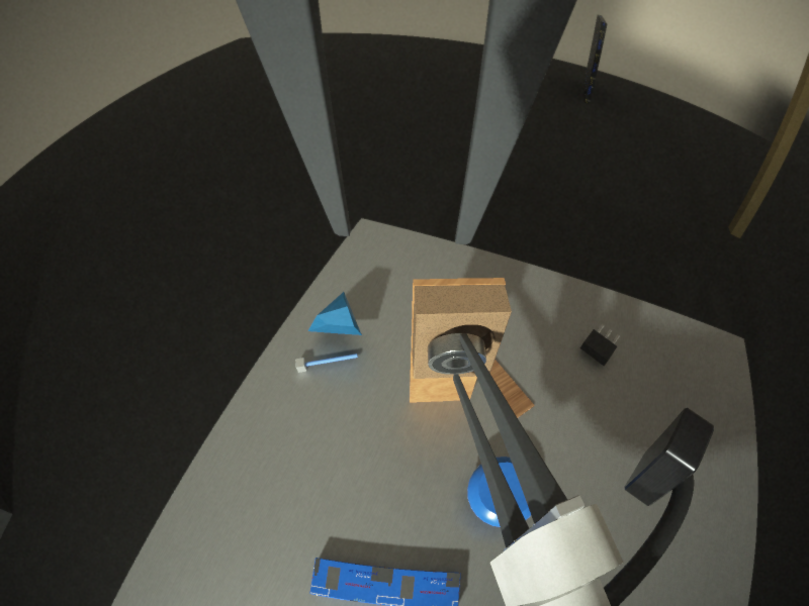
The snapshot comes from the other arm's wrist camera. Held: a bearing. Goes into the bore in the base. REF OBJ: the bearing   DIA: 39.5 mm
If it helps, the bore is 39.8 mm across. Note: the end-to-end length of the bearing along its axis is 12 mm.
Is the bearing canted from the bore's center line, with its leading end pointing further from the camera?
No

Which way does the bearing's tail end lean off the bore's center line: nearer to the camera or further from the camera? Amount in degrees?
7° further

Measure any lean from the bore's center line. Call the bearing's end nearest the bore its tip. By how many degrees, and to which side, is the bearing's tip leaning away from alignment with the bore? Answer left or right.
3 degrees, right

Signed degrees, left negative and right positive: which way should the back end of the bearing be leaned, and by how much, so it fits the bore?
+3°

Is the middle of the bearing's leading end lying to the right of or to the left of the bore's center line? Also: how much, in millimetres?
7.3 mm left

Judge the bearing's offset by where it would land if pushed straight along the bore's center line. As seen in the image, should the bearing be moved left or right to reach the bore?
Right
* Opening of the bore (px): (466, 342)
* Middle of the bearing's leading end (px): (456, 347)
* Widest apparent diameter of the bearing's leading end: 57 px
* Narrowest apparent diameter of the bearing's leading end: 25 px
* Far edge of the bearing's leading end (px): (458, 358)
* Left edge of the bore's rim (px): (437, 346)
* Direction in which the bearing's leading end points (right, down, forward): [-0.01, -0.85, 0.53]
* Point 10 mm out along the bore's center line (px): (467, 354)
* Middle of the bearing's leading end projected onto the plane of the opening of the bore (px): (455, 343)
